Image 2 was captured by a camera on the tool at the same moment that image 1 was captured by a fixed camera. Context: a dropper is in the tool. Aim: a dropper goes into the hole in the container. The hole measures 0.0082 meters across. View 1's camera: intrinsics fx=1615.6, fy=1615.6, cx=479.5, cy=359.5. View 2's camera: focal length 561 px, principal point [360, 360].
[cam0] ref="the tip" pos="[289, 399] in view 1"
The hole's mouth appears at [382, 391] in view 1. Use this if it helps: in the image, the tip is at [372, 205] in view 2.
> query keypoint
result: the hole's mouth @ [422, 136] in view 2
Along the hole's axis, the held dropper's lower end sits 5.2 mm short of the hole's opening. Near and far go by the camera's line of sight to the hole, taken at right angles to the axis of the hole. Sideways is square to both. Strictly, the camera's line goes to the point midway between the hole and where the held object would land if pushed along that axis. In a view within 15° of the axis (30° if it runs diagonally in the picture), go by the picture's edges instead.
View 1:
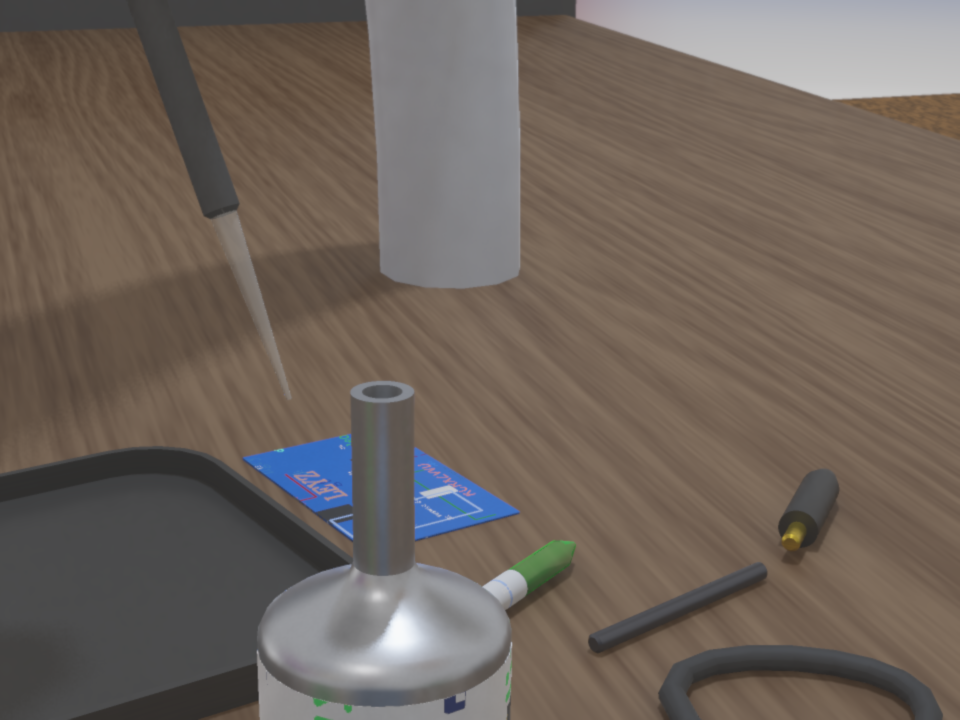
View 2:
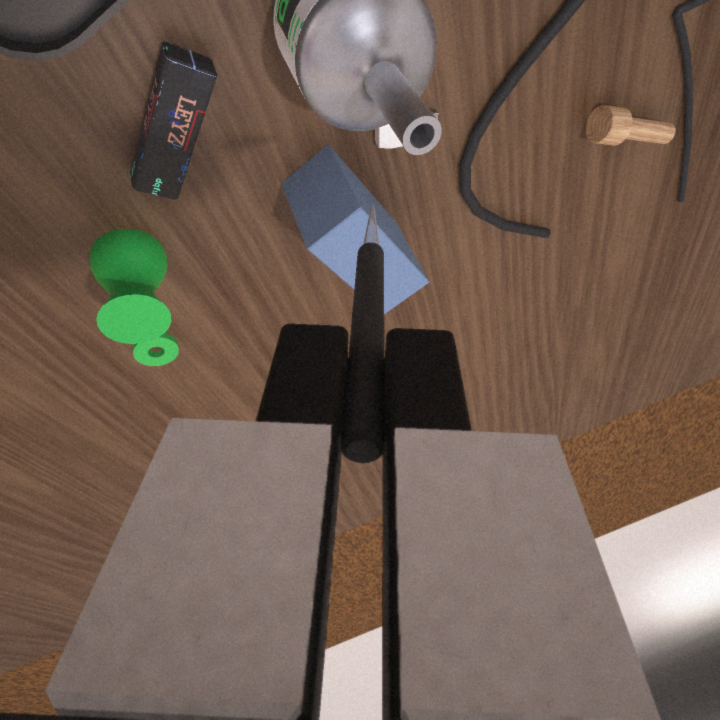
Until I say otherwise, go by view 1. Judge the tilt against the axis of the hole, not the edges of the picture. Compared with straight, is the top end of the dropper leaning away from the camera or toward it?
Away

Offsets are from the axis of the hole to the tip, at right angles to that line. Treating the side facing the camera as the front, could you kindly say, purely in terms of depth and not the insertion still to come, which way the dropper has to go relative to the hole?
Toward the back

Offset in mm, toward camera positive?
17.6 mm

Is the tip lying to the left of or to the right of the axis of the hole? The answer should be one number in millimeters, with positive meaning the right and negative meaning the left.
-18.1

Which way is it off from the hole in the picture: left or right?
Left

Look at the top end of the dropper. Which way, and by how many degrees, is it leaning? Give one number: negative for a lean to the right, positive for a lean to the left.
+18°

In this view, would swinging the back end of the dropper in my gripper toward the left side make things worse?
Yes
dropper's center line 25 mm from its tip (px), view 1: [244, 274]
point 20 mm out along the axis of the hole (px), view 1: [381, 296]
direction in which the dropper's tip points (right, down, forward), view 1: [0.33, 0.94, 0.04]
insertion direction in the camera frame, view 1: [-0.01, 0.95, 0.32]
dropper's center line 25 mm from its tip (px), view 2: [371, 235]
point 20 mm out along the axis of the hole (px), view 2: [447, 171]
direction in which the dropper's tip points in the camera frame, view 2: [0.03, -0.58, 0.81]
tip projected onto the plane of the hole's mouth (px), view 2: [367, 195]
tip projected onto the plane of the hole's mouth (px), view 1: [290, 425]

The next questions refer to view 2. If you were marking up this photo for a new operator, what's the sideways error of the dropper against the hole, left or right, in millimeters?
Left, 24.2 mm

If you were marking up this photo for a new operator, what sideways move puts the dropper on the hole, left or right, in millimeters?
Right, 24.2 mm
